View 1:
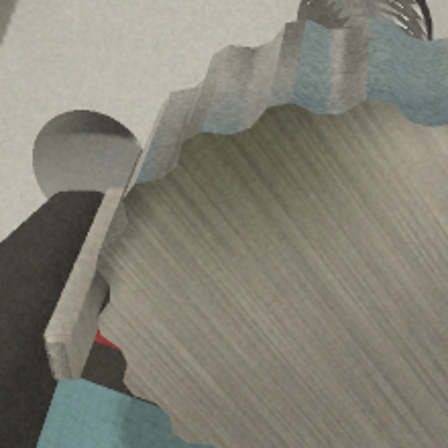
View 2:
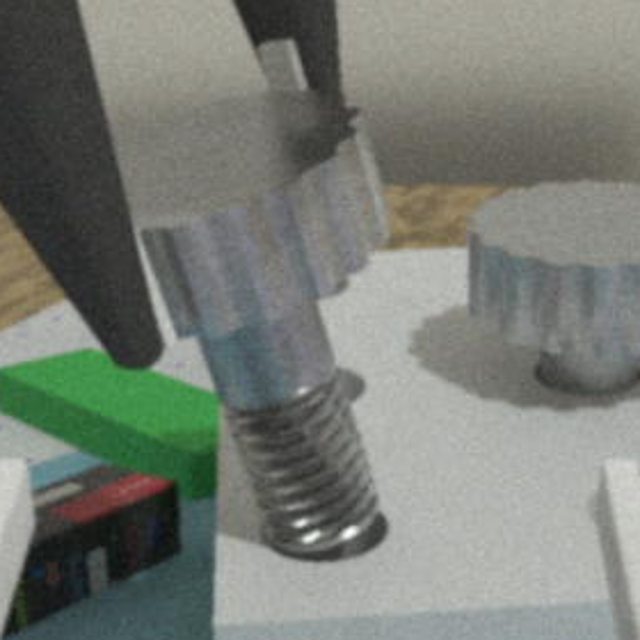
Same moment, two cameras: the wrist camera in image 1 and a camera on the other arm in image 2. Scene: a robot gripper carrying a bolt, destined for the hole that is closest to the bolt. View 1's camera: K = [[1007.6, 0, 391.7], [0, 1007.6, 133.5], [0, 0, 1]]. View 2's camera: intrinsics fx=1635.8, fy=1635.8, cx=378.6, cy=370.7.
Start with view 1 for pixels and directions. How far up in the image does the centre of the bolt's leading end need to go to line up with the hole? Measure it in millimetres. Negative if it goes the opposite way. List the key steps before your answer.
Leading end at (363, 32), hole at (363, 30)
Gap along the axis ≈ 2.4 mm
Pushed straight in, it lands at (366, 28)
Its miss has a component of 1.6 px up in the image
Scale that way ≈ 6.33 px/mm
Offset = 1.6 / 6.33 = 0.3 mm
Final answer: -0.3
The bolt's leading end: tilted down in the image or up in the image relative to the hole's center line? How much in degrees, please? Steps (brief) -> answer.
Leading end at (363, 32)
50 mm back along its center line: (352, 225)
If it were straight, that would be at (272, 147)
The difference has a component of 78.5 px down in the image
At about 8.59 px/mm, that's 78.5 / 8.59 = 9.1 mm
Its back end leans asin(9.1 / 50) = 10° that way, so its leading end points up in the image
Final answer: up, 10°
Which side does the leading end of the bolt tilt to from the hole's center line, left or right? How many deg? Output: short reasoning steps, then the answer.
Leading end at (363, 32)
50 mm back along its center line: (352, 225)
If it were straight, that would be at (272, 147)
The difference has a component of 74.0 px right
At about 9.09 px/mm, that's 74.0 / 9.09 = 8.1 mm
Its back end leans asin(8.1 / 50) = 9° that way, so its leading end points left
Final answer: left, 9°
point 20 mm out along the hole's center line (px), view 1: (335, 65)
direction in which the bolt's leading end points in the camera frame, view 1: [0.00, -0.51, 0.86]
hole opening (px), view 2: (324, 528)
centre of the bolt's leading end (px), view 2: (324, 517)
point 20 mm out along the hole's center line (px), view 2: (319, 420)
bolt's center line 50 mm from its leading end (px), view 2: (233, 249)
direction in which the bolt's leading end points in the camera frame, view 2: [0.26, 0.84, 0.47]
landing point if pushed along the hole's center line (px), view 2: (324, 530)
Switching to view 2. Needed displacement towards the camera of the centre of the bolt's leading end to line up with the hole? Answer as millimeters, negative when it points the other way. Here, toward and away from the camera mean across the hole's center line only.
-0.5
